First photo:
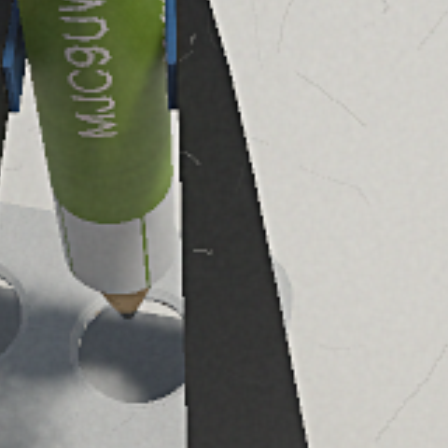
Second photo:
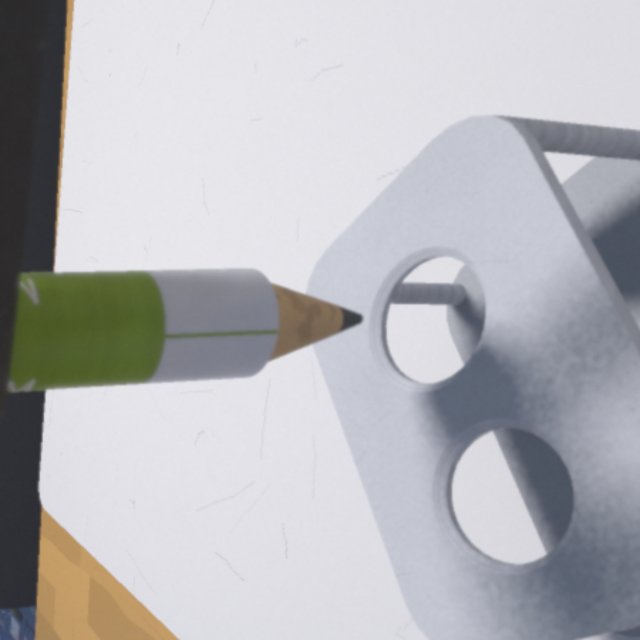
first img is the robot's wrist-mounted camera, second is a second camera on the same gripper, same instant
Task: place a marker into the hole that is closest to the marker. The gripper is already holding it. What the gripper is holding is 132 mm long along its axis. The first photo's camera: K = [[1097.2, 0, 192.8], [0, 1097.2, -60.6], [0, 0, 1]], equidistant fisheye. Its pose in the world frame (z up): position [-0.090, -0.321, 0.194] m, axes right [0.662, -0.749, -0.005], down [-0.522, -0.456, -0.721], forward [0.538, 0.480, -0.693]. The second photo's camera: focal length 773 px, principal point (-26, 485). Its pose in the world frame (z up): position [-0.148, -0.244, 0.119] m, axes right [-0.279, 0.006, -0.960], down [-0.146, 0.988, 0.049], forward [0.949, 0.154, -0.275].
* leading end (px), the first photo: (128, 315)
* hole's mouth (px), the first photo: (137, 346)
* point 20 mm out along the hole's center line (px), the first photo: (131, 299)
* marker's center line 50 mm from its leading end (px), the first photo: (108, 146)
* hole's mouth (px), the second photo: (423, 321)
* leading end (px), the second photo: (359, 318)
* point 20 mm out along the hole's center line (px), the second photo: (334, 319)
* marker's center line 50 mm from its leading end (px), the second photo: (102, 329)
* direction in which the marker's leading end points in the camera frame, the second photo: [0.97, -0.09, 0.23]
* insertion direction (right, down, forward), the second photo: [0.96, -0.05, 0.27]
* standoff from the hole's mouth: 15.8 mm
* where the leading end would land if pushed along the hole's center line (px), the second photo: (429, 319)
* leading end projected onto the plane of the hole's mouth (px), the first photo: (133, 350)
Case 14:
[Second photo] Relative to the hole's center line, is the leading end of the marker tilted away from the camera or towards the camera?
towards
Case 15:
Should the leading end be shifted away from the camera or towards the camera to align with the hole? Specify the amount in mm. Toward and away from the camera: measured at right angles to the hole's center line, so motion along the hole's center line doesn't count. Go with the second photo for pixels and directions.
away, 1.3 mm
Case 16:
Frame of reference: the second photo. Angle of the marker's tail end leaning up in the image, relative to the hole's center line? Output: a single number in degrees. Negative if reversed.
-3
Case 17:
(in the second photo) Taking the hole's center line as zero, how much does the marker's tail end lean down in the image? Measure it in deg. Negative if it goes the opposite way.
3
